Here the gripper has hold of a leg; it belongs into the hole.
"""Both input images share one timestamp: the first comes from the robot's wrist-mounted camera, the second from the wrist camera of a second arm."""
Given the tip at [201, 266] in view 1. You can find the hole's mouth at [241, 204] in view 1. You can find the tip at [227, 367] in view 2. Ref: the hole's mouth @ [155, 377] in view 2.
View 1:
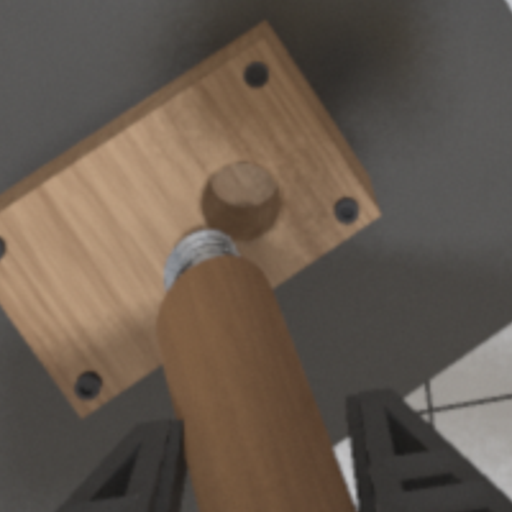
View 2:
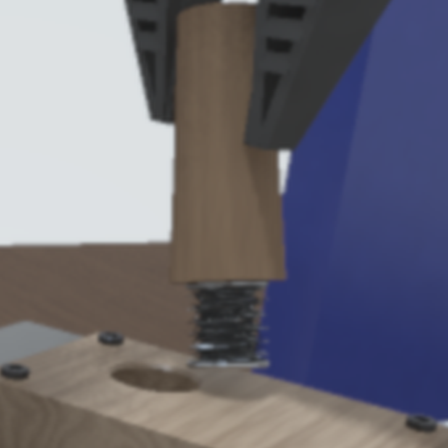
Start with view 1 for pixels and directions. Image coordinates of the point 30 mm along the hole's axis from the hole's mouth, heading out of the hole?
[230, 294]
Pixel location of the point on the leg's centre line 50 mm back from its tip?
[265, 470]
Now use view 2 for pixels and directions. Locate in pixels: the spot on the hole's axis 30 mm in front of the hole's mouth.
[178, 223]
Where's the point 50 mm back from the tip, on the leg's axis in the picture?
[225, 99]
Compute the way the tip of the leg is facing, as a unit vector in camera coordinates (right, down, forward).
[0.02, 1.00, 0.08]
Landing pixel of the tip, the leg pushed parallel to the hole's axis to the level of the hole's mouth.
[223, 388]
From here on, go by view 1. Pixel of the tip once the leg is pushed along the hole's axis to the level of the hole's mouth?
[203, 254]
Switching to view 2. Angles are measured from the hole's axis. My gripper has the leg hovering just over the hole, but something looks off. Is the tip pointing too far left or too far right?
Too far right.
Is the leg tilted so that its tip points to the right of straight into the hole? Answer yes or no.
yes
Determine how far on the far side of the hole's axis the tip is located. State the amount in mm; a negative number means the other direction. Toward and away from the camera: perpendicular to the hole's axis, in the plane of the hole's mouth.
-1
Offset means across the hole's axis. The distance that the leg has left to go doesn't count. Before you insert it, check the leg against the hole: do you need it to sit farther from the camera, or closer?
Farther
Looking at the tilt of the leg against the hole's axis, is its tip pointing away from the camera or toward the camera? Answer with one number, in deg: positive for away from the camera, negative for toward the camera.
-14
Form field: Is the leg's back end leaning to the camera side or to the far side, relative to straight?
The back end leans 14° to the far side.
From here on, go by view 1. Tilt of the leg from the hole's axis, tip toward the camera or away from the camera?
away
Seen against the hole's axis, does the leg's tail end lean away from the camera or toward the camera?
toward
